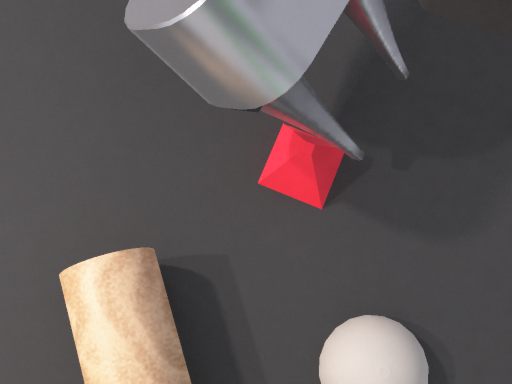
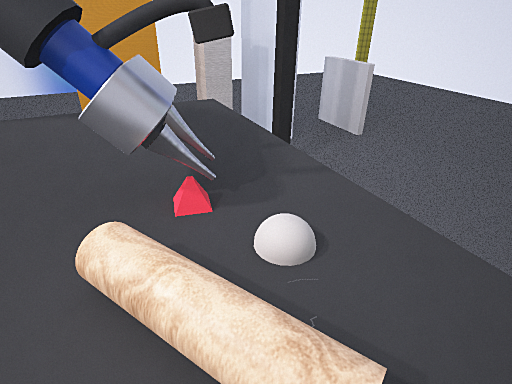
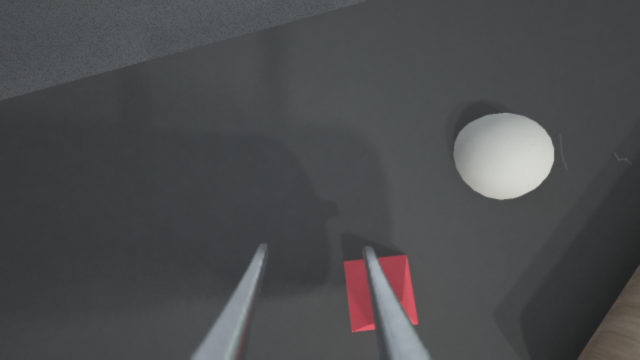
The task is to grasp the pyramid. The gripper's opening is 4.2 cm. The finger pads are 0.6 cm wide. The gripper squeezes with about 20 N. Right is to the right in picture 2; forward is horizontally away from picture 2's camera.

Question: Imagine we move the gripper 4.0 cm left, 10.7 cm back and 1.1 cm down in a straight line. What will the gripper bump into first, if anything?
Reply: The pyramid
